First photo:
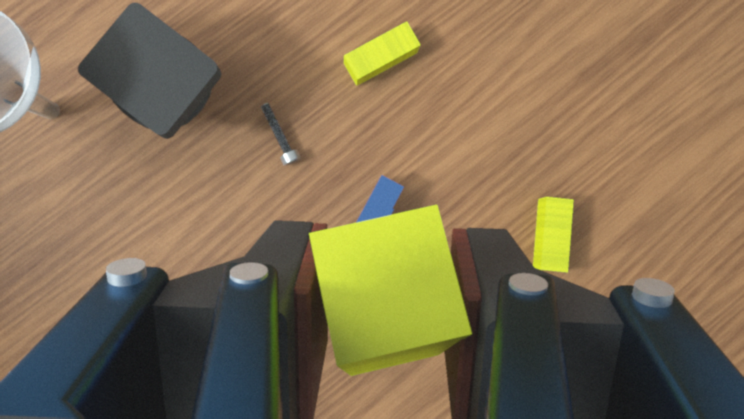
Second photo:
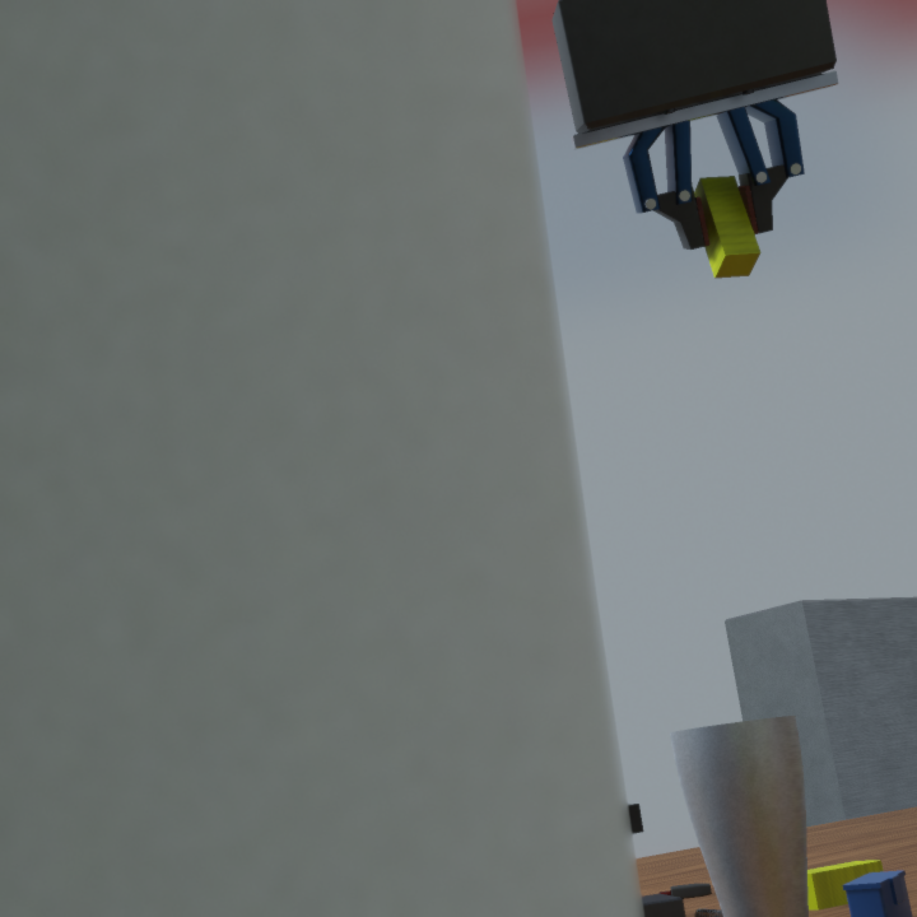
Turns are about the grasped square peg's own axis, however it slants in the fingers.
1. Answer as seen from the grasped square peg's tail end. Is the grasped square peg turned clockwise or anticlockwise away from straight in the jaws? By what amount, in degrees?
15° anticlockwise
